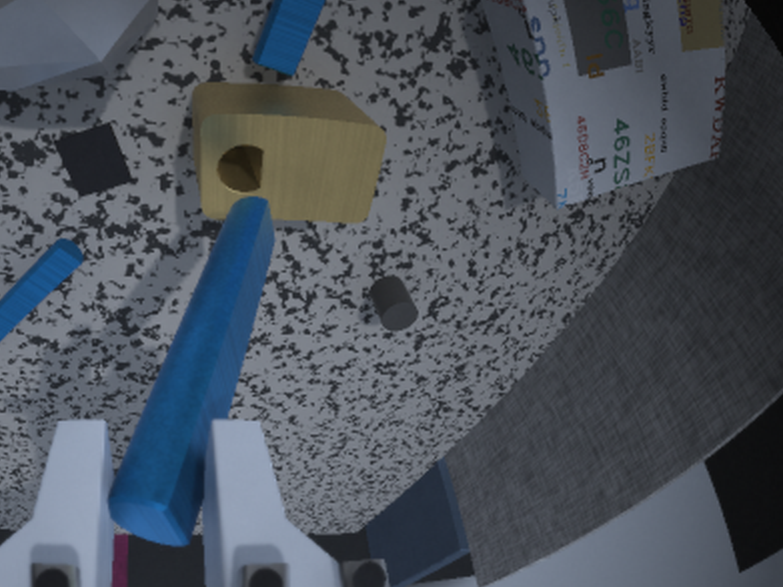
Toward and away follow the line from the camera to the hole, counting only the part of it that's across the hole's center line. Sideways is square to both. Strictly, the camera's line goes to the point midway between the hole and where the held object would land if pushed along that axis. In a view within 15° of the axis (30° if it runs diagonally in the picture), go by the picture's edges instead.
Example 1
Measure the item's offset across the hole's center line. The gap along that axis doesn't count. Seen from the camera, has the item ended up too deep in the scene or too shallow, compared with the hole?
Too deep
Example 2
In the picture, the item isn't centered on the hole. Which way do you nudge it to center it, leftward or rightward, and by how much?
Rightward, 2.1 mm
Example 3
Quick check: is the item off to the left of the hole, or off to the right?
It's off to the left.
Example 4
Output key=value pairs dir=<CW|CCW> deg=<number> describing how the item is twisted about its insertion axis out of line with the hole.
dir=CCW deg=14
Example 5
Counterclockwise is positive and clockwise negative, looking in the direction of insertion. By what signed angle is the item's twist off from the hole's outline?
+14°
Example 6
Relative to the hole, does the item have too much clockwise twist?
No.
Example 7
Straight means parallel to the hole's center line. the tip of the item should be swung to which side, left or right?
left
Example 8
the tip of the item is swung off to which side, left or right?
right
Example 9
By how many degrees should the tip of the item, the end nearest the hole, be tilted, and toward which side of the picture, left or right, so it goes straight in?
17° to the left
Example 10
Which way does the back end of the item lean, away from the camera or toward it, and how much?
Toward the camera, 8 degrees.
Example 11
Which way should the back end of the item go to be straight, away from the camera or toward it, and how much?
Away from the camera, 8 degrees.
